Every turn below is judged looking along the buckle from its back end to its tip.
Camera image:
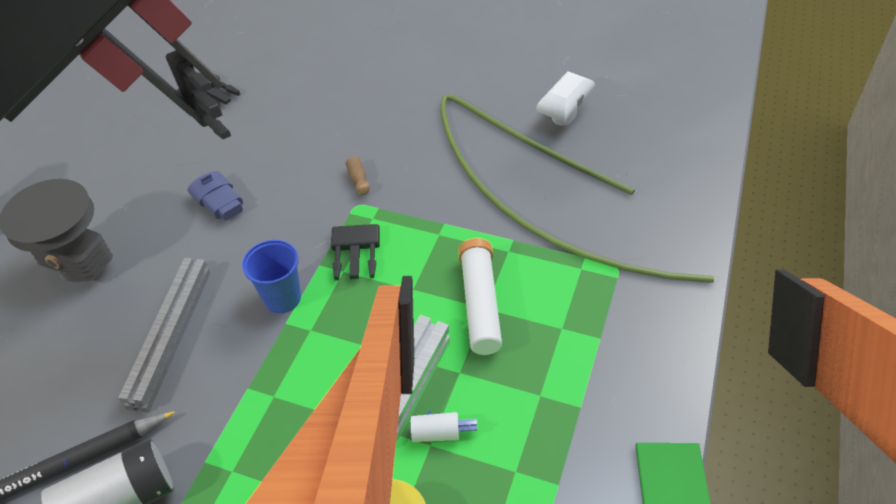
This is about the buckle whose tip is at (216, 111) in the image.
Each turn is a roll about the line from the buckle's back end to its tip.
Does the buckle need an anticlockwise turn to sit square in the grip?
No
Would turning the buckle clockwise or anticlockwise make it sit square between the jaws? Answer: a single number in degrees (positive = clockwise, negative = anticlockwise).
+24
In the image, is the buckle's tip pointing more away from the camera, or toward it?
Toward
